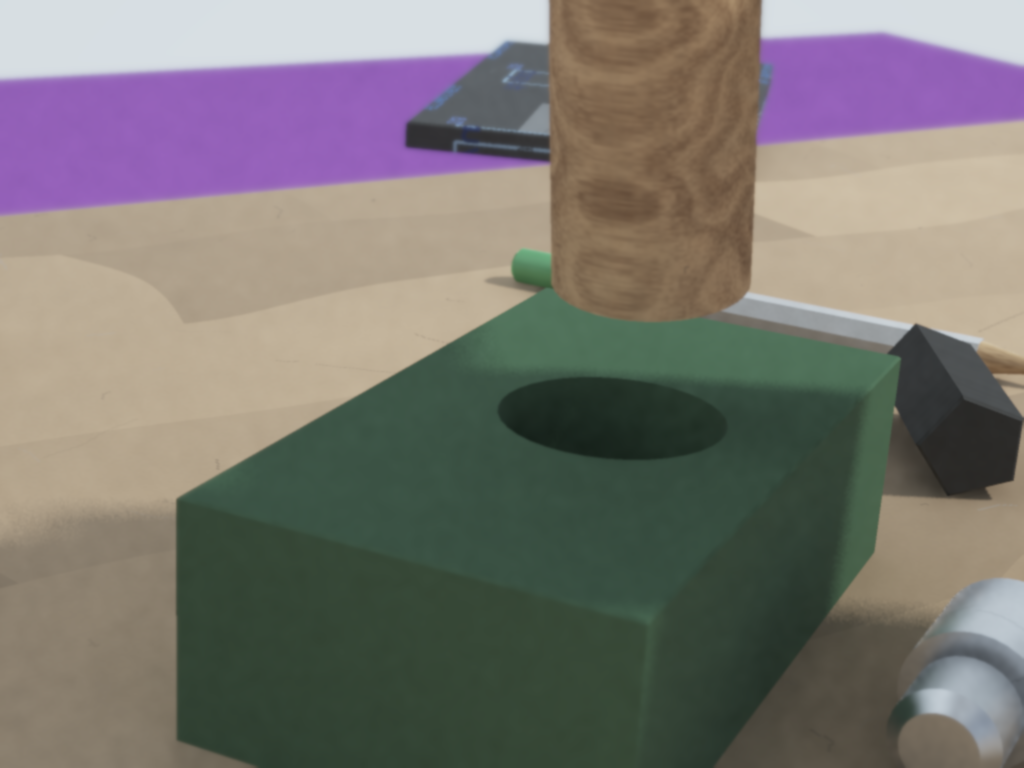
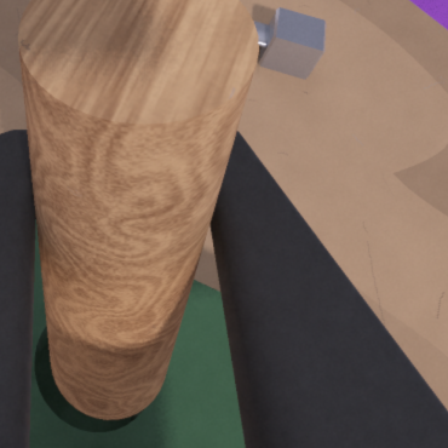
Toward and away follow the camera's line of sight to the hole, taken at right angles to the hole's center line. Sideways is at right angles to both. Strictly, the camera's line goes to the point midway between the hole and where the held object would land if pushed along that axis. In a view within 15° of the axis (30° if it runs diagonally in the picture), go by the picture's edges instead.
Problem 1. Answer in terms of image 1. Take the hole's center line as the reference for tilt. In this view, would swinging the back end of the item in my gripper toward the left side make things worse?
Yes

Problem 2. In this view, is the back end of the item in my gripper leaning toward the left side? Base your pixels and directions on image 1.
Yes

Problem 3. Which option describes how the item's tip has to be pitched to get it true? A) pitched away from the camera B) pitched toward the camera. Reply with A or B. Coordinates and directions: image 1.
B

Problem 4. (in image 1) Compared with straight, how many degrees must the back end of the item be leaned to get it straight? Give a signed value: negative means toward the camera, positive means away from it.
+8°

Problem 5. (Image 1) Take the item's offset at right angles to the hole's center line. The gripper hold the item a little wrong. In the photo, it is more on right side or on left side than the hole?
Right side
